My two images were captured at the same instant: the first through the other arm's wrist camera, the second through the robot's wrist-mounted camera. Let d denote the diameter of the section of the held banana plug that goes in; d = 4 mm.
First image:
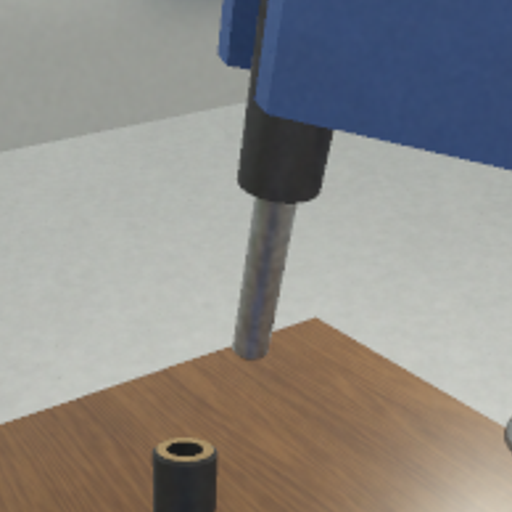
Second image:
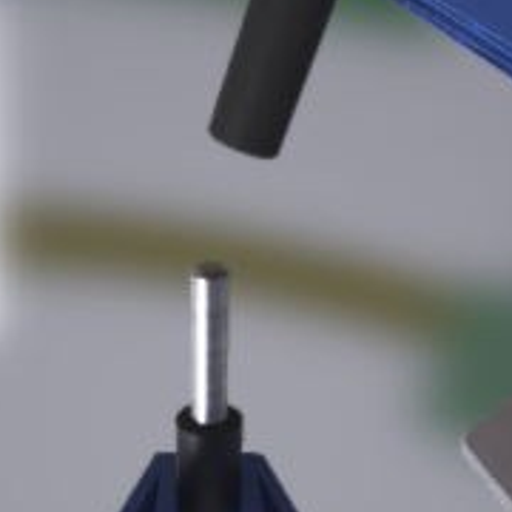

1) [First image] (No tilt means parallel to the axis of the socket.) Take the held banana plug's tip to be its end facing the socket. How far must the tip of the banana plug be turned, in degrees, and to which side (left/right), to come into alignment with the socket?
5 degrees, right
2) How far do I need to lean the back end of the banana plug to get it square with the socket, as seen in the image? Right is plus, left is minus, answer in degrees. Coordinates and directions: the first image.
-5°
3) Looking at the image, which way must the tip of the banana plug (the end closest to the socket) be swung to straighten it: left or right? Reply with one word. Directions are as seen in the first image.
right
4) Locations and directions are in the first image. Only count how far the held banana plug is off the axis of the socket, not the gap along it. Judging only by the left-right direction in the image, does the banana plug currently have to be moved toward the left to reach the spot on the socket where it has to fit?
Yes
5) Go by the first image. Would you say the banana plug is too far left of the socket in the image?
No
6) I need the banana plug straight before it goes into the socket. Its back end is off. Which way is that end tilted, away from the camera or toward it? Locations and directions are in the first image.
Toward the camera.
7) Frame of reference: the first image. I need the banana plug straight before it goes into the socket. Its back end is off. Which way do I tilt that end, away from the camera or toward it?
Away from the camera.
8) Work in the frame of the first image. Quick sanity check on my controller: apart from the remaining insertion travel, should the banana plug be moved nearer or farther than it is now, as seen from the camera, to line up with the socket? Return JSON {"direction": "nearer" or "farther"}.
{"direction": "nearer"}
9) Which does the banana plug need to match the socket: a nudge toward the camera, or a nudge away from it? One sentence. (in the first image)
It needs a nudge toward the camera.
